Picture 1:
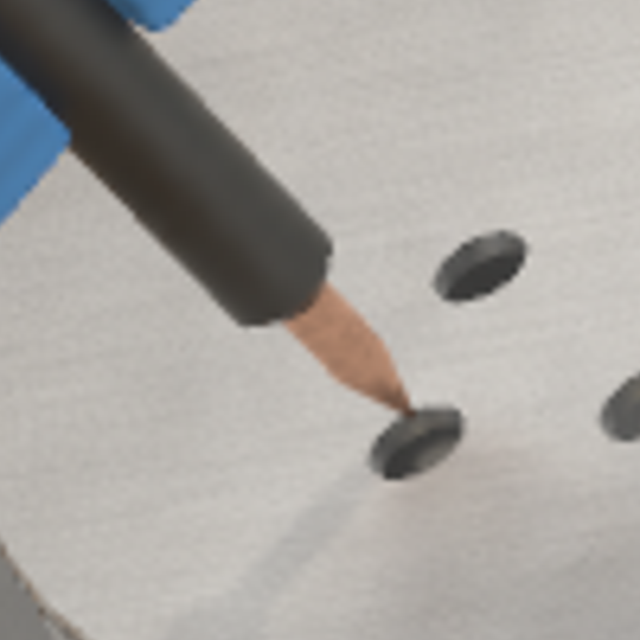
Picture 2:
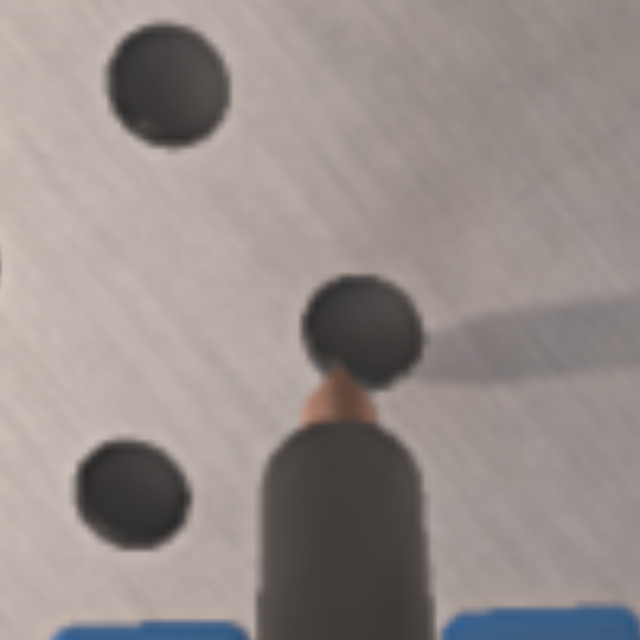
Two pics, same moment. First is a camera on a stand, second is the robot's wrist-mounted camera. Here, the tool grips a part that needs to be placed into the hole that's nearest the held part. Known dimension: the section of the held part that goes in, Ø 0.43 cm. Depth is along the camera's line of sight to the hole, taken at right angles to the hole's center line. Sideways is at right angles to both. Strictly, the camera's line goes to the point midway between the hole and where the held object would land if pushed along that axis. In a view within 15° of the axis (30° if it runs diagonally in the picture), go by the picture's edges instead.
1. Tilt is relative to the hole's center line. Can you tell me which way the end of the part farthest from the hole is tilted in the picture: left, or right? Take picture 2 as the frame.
Right

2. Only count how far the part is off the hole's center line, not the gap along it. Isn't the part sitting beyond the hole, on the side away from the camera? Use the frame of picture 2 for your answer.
Yes

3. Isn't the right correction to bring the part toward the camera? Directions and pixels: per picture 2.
Yes
